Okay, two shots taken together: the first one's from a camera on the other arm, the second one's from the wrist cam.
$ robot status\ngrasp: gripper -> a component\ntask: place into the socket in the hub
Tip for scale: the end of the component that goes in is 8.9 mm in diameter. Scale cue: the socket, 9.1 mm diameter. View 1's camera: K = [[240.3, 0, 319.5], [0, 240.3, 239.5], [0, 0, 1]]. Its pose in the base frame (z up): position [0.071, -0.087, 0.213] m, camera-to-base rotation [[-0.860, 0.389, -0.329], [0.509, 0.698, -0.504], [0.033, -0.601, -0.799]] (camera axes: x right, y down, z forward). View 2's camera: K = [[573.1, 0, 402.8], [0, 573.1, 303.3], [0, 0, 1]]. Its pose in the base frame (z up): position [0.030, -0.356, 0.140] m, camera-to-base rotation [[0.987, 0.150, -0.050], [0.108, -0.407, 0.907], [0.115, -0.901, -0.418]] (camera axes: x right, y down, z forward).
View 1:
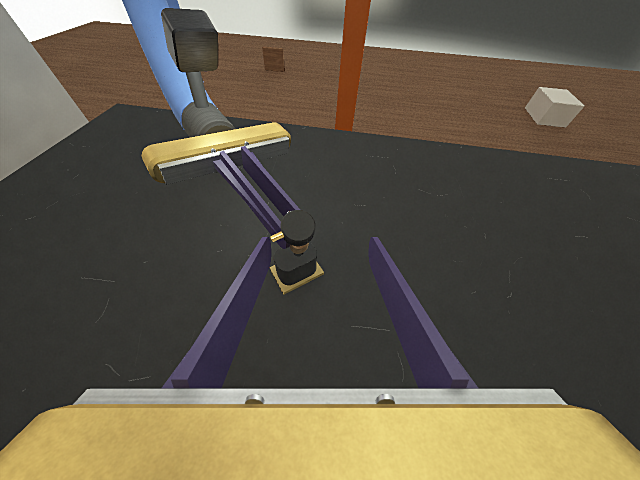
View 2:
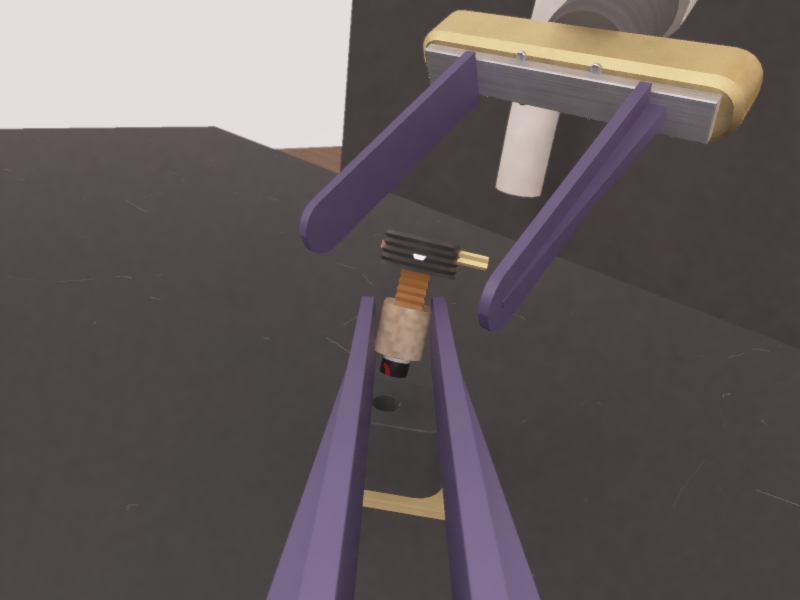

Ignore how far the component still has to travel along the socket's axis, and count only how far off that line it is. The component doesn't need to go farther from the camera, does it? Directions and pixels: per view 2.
Yes, it does.
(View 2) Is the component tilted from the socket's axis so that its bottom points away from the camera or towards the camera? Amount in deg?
19 deg towards
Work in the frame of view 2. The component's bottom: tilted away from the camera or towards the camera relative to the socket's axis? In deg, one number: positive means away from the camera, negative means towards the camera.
-19
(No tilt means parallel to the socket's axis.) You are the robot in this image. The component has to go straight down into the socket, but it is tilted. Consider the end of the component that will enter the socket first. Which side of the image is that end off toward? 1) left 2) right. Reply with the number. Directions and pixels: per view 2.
1
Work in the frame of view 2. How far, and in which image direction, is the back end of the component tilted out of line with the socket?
6° to the right
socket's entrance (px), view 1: (298, 252)
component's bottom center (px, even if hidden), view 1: (296, 243)
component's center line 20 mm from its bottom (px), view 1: (297, 236)
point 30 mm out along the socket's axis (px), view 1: (297, 231)
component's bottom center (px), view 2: (393, 373)
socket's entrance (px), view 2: (386, 403)
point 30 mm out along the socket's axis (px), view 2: (396, 321)
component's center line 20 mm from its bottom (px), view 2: (407, 312)
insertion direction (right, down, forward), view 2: [-0.12, 0.90, 0.42]
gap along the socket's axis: 12.2 mm
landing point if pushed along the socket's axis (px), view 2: (388, 405)
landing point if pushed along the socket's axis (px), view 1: (296, 251)
